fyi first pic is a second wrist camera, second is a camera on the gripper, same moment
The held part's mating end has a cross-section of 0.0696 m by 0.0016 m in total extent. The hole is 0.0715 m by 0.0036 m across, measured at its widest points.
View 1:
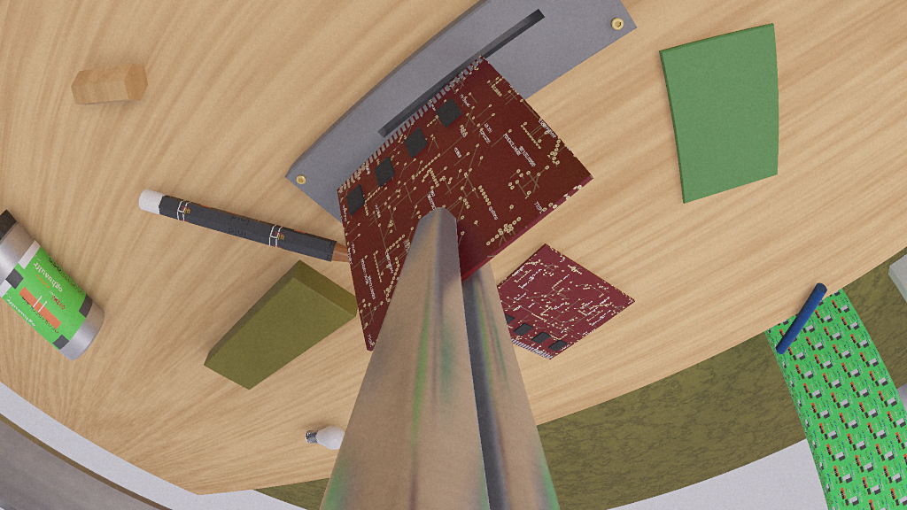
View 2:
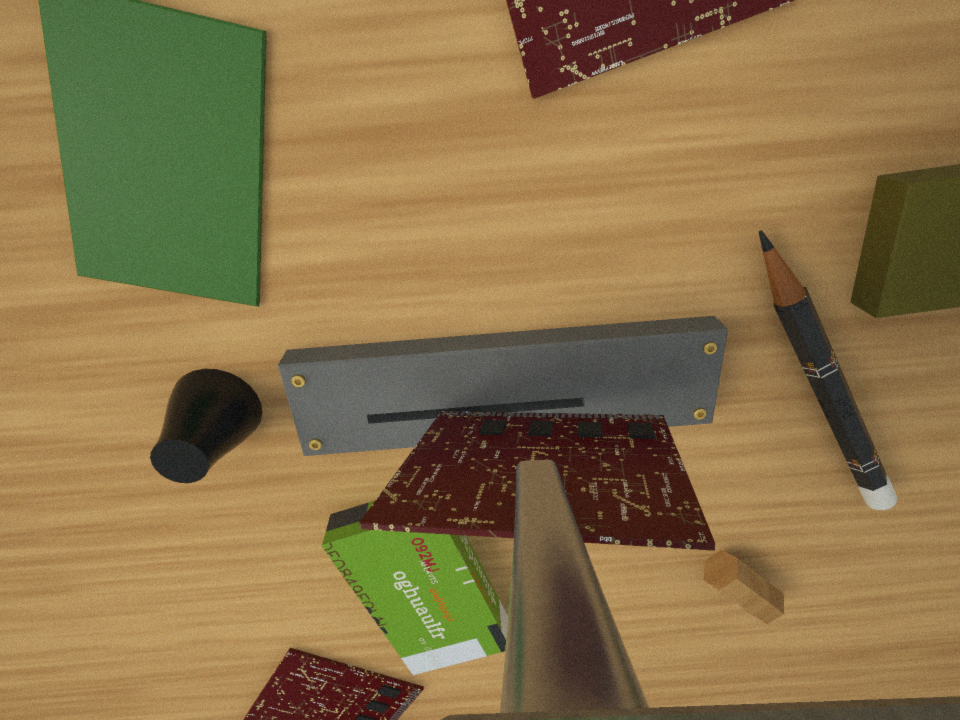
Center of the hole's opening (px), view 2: (476, 410)
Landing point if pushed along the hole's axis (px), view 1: (408, 115)
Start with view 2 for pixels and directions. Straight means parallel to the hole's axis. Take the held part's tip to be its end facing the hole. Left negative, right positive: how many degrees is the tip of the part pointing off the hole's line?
10°
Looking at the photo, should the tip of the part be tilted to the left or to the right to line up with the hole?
To the left.
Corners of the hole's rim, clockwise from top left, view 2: (366, 414), (584, 397), (584, 406), (368, 423)
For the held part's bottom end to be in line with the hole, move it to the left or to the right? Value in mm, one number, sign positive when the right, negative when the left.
-22.7
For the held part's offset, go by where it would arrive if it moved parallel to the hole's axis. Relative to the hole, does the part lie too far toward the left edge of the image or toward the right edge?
It lies too far toward the right edge.
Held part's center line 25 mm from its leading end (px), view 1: (423, 164)
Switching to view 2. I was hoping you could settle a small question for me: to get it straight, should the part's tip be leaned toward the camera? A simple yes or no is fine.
Yes
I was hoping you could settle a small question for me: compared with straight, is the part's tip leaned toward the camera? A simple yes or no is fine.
No
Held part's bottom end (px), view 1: (405, 124)
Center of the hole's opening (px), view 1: (455, 75)
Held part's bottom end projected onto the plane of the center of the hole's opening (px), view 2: (544, 402)
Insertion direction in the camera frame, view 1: [0.03, -0.69, 0.73]
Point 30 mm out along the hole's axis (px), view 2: (479, 470)
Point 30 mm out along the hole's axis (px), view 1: (452, 111)
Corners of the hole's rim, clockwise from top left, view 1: (377, 131), (538, 8), (545, 17), (383, 138)
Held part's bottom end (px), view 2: (548, 415)
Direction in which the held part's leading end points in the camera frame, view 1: [-0.29, -0.70, 0.65]
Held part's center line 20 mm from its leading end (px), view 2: (543, 439)
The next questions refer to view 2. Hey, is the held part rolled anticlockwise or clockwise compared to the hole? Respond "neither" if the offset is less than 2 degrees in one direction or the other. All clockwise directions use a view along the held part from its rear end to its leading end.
neither
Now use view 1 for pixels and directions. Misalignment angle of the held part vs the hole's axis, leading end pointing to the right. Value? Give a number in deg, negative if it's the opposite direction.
-19
